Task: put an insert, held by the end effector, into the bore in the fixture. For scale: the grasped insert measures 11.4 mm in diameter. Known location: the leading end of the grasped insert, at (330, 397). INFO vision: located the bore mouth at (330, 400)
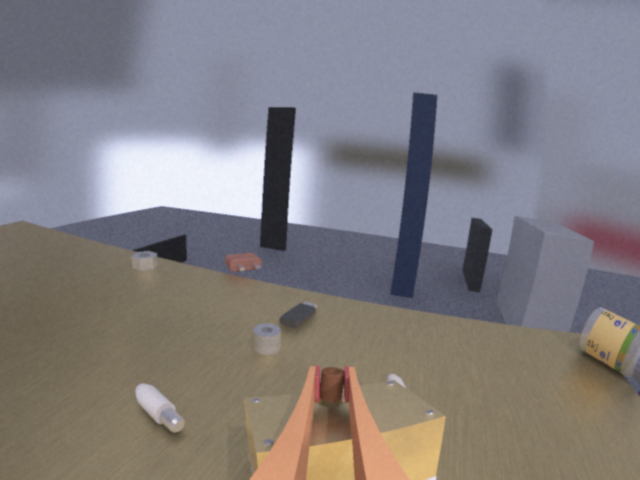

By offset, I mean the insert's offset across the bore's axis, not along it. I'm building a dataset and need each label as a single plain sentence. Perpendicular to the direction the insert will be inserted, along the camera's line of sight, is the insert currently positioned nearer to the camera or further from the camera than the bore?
It is positioned nearer to the camera.
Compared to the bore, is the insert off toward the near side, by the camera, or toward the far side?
Toward the near side, 3 mm.
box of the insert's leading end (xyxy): [318, 392, 342, 402]
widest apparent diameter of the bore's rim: 25 px
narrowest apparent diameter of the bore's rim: 11 px
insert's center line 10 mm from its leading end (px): (332, 379)
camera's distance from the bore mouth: 17.6 cm
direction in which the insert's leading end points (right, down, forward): [-0.09, 1.00, 0.00]
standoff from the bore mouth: 4 mm
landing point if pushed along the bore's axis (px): (330, 403)
